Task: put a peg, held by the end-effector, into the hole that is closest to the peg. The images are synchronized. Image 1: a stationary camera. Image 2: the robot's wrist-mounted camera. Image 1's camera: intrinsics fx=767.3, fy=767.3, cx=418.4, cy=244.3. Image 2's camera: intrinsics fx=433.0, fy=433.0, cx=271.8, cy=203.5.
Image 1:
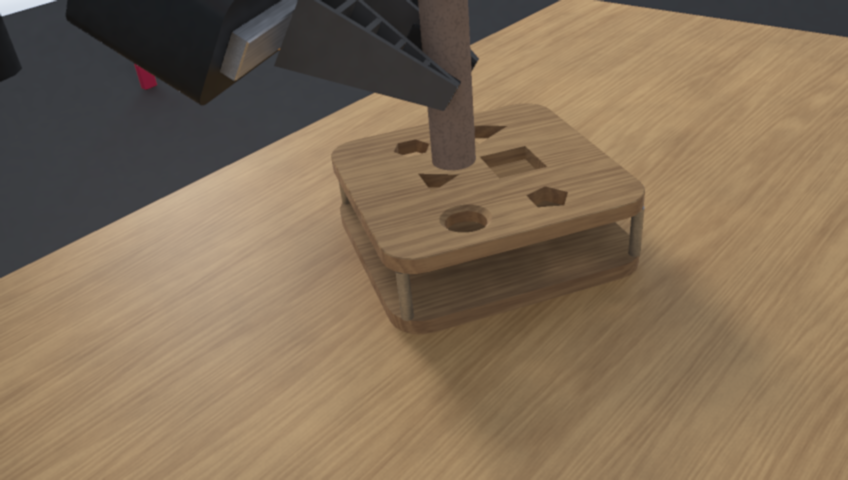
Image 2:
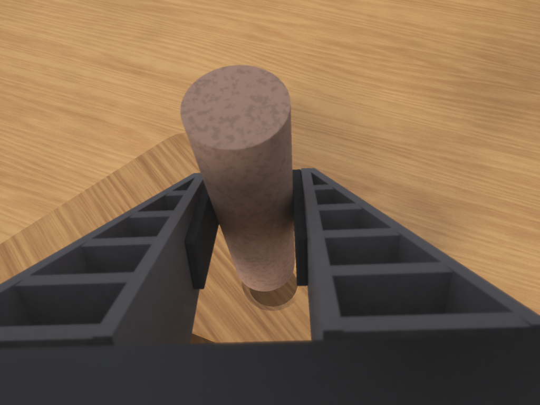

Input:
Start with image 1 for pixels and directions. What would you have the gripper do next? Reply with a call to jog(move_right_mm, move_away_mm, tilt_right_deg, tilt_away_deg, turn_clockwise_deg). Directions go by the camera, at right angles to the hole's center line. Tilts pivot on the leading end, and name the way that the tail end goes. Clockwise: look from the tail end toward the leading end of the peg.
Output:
jog(3.1, -1.9, 0, 0, 0)
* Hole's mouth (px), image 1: [465, 218]
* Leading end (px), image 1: [453, 159]
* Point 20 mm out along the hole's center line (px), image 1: [462, 173]
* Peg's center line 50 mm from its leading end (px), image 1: [444, 28]
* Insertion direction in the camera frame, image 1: [0.09, 0.83, 0.55]
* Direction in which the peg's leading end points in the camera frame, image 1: [0.09, 0.83, 0.55]
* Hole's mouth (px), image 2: [272, 279]
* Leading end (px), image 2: [265, 262]
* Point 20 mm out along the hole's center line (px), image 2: [268, 257]
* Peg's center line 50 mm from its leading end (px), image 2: [245, 159]
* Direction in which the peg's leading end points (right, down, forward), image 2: [0.05, 0.48, 0.87]
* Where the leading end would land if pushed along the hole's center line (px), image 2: [270, 290]
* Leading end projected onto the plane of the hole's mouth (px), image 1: [457, 216]
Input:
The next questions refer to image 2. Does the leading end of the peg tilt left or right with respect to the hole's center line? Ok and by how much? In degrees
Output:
0 degrees
